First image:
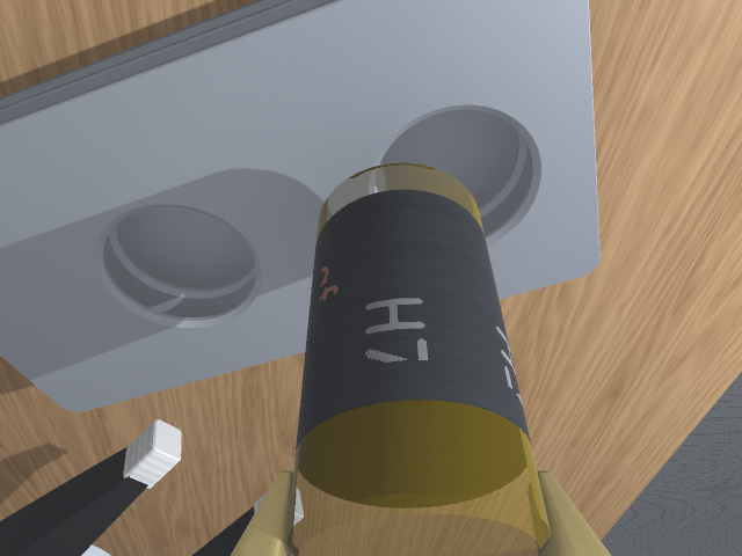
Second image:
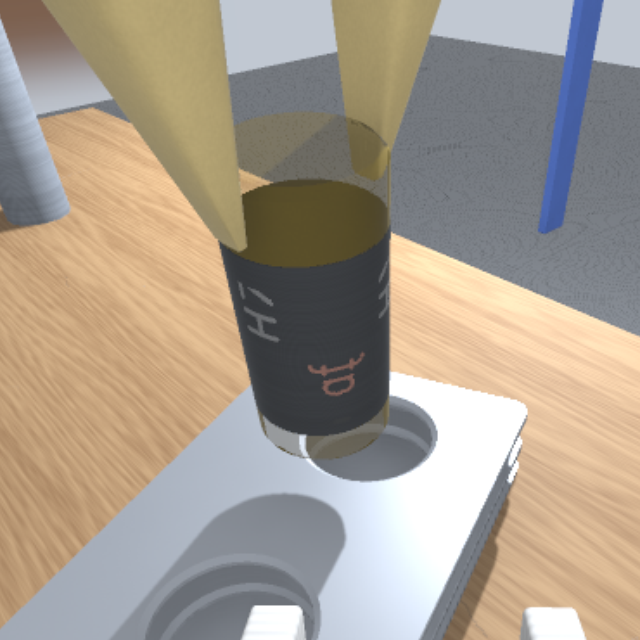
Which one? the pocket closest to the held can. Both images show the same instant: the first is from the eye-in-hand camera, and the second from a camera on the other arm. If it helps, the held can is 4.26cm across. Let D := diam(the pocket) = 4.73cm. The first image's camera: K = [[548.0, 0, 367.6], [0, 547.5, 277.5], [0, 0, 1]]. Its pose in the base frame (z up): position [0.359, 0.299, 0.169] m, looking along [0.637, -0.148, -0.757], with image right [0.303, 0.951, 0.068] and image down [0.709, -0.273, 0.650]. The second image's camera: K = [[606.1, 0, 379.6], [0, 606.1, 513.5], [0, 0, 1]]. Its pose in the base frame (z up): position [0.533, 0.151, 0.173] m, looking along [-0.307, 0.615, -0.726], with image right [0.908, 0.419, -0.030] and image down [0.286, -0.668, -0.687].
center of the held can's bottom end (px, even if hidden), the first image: [398, 226]
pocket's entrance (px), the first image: [454, 188]
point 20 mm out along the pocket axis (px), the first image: [468, 227]
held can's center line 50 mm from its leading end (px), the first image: [407, 386]
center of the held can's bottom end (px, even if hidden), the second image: [325, 416]
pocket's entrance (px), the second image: [368, 434]
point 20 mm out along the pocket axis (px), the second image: [365, 389]
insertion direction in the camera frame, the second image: [0.03, 0.69, 0.73]
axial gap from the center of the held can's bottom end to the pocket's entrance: 19.1 mm
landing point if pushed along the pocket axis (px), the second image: [330, 459]
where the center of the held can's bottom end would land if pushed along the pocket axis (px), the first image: [391, 188]
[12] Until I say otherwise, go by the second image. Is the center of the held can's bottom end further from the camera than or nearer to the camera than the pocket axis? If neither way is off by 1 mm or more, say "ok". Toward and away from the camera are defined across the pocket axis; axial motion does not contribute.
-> nearer
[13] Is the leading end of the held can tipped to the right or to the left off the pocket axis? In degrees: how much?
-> left, 1 degree
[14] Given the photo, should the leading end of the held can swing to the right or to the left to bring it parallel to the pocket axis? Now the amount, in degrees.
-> right, 1 degree
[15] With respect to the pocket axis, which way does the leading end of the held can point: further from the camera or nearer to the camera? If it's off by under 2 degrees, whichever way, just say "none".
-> further
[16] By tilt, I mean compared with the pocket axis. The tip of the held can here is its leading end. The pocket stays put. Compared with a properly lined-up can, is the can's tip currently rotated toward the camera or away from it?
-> The tip is rotated 7° away from the camera.
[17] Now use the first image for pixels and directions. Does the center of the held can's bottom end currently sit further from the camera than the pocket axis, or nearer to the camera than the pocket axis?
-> nearer
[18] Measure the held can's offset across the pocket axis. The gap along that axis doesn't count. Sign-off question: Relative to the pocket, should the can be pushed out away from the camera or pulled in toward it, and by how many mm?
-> Out away from the camera, 6.2 mm
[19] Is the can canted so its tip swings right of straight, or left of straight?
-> Right
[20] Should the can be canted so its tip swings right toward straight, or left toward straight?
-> Left
